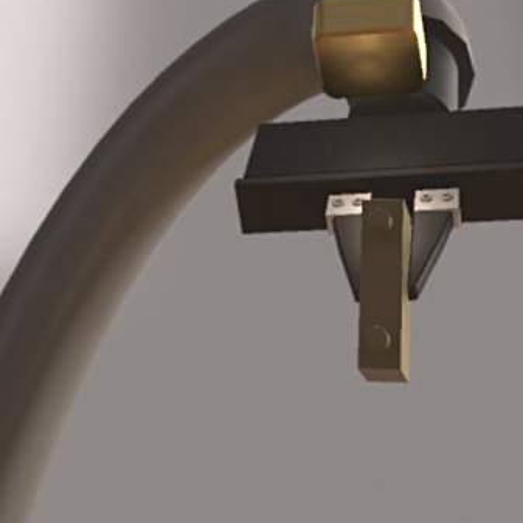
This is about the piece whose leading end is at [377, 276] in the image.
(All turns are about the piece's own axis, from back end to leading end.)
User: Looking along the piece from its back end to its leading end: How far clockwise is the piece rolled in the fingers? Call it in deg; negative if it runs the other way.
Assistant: -3.5
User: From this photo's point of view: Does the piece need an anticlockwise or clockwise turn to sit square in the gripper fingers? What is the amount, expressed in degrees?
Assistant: anticlockwise, 3.5°
